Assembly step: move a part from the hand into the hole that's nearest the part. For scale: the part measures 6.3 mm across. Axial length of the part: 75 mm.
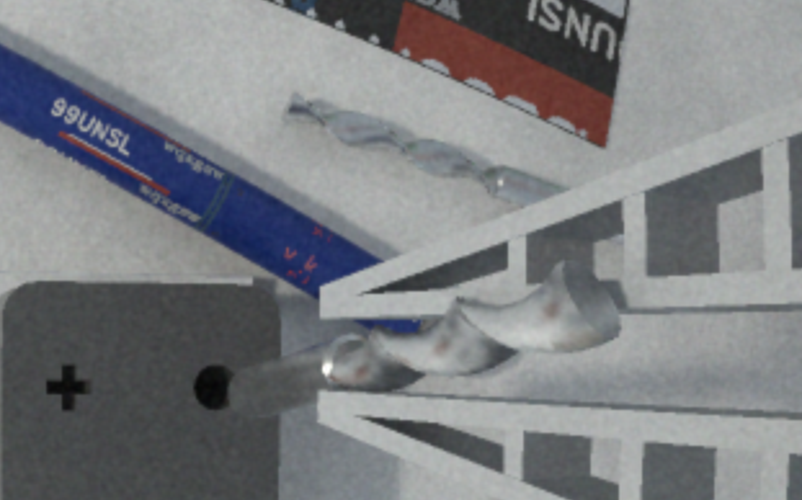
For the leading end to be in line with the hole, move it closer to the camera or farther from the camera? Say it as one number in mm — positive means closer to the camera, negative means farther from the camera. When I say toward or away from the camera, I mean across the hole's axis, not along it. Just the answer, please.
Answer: -2.7
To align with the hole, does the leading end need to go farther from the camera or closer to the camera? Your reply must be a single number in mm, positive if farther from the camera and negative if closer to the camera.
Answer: 2.7
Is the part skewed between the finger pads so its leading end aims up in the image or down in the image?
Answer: down
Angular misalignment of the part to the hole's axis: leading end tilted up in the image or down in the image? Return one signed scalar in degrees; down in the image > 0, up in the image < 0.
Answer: 7
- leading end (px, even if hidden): (250, 393)
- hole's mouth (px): (216, 387)
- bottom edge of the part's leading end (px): (248, 413)
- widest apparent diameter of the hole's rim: 46 px
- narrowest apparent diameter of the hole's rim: 44 px
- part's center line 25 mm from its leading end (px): (324, 374)
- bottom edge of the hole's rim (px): (213, 410)
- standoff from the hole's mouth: 24.5 mm
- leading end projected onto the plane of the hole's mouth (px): (198, 387)
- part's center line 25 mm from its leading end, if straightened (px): (324, 402)
